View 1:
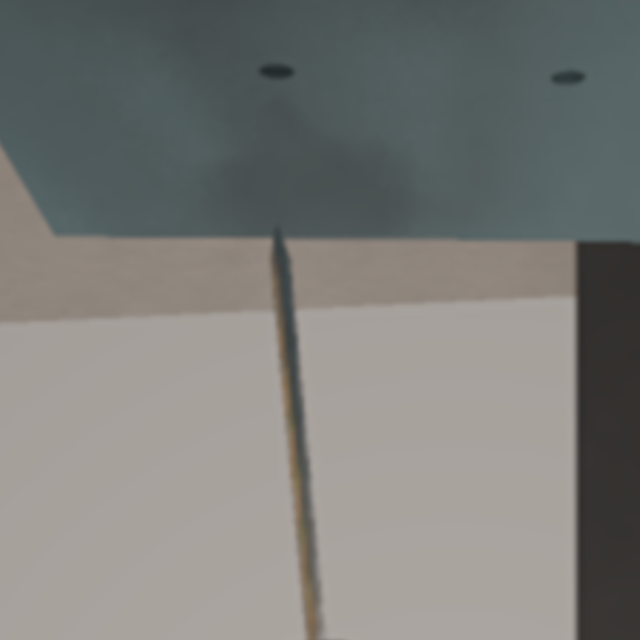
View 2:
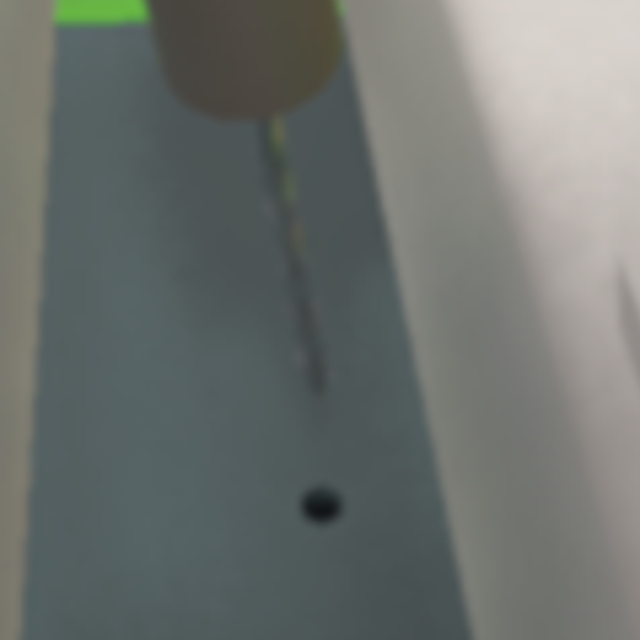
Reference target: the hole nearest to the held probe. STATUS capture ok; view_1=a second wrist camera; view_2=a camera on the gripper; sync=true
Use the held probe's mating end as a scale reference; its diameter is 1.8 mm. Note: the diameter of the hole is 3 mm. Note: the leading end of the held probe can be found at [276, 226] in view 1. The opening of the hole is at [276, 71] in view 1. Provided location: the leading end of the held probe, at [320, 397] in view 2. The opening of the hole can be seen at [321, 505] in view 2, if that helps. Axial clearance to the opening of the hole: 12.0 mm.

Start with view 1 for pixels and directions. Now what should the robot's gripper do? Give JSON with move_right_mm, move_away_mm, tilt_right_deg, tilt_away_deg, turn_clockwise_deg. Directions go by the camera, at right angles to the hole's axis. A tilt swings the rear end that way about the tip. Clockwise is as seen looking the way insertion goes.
{"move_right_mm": 0.6, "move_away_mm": 0.1, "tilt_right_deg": -3, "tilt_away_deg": 8, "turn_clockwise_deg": 0}
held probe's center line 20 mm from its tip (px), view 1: [299, 463]
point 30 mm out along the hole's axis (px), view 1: [294, 446]
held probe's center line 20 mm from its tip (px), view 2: [286, 227]
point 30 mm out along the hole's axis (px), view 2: [294, 213]
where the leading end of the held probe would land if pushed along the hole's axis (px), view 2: [330, 506]
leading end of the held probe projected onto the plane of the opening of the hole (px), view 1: [269, 71]
